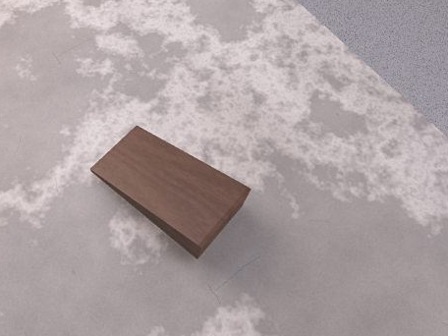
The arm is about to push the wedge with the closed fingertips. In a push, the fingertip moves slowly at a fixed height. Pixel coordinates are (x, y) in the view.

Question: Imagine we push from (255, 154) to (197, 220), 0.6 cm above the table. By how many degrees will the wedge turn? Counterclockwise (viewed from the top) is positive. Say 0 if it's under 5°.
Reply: -26
